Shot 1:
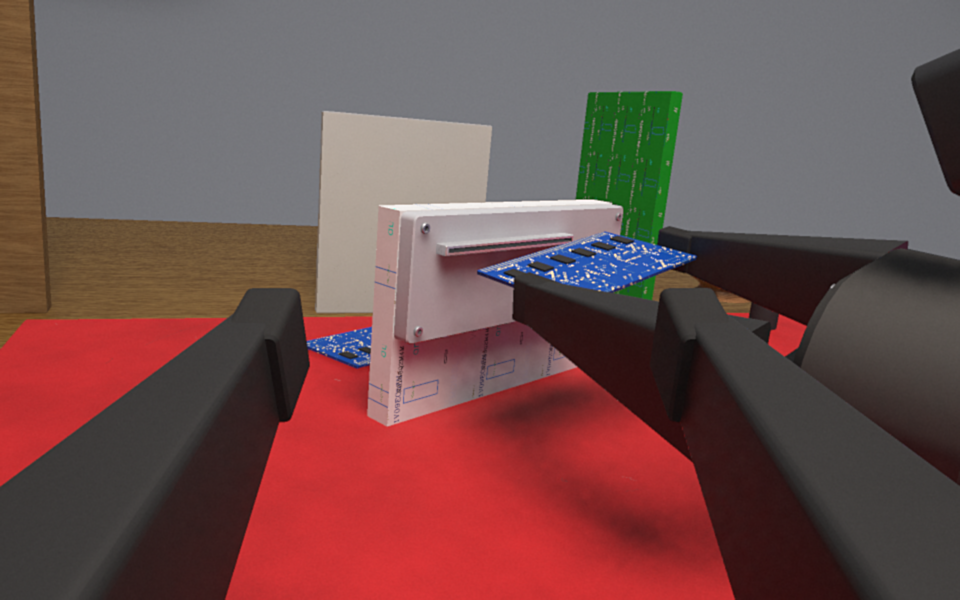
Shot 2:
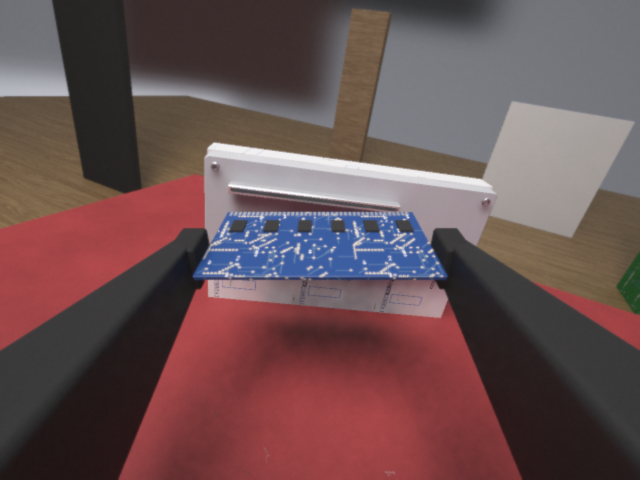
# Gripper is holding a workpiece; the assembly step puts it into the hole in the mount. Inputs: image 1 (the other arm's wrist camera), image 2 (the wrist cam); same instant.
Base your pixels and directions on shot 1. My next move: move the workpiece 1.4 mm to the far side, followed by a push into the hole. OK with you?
Not yet. That move goes the wrong way. Swing the workpiece's tail end 3 degrees toward the top of the picture, pivoting on its leading end. Twist it 8 degrees clockwise, as seen from its tail end. Move the workpiece 1.4 mm to the near side. Then slide it straight in.

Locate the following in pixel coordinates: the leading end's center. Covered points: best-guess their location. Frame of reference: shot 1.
(546,250)

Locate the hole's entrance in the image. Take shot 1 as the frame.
(516,244)

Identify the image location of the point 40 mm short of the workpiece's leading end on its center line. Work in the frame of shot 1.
(621,274)

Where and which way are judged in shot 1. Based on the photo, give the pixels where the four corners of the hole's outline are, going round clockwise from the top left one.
(451,248), (570,237), (569,241), (451,253)

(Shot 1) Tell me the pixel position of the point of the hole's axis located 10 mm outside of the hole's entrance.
(533,248)

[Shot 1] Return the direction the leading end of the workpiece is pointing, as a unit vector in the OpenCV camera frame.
[-0.70, -0.28, 0.66]

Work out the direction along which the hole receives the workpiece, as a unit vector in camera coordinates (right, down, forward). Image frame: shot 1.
[-0.72, -0.23, 0.65]

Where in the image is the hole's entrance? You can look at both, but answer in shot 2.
(316,200)

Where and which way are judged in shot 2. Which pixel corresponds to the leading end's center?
(320,213)

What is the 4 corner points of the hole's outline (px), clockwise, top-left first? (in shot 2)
(234,188), (394,208), (393,211), (234,191)

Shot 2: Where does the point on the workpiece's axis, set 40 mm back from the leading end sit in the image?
(320,263)

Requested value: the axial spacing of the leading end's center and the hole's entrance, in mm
16.3 mm

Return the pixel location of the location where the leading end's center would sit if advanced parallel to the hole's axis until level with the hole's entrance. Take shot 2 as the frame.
(318,200)

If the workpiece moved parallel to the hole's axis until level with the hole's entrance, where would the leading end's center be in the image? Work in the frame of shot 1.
(518,244)
